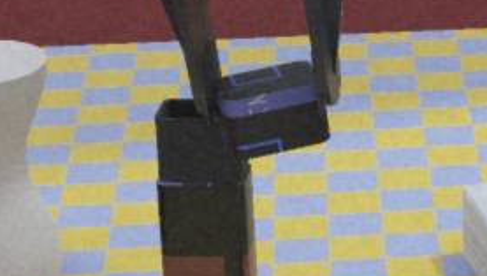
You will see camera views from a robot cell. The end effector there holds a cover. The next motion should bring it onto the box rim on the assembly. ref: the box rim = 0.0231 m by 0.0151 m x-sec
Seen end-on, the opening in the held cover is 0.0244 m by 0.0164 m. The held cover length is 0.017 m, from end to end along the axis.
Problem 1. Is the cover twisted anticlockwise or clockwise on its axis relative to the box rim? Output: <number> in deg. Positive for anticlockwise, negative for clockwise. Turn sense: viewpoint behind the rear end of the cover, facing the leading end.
+21
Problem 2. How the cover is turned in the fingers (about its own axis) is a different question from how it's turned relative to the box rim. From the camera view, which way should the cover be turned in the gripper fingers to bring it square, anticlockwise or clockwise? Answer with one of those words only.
clockwise
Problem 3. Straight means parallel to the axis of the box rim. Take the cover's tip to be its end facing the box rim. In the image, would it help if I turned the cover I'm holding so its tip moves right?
No
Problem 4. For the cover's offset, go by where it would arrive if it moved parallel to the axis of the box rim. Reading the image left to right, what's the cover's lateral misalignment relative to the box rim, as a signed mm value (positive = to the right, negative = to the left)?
+20 mm
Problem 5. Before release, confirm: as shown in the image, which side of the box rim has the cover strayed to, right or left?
Right
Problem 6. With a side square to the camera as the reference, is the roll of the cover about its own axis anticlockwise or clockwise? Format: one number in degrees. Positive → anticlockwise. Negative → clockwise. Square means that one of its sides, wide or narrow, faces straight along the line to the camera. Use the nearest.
+8
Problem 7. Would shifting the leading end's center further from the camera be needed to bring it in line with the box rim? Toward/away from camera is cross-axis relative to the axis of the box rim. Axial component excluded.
Yes
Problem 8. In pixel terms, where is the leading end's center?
[276, 139]
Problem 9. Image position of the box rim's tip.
[200, 109]
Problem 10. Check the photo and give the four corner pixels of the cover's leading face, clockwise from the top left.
[220, 138], [318, 117], [333, 141], [233, 163]
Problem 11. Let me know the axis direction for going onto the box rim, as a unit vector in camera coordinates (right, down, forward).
[-0.01, 0.94, 0.35]
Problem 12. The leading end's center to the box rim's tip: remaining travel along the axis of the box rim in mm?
2 mm
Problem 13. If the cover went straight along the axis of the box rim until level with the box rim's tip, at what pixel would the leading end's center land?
[277, 145]
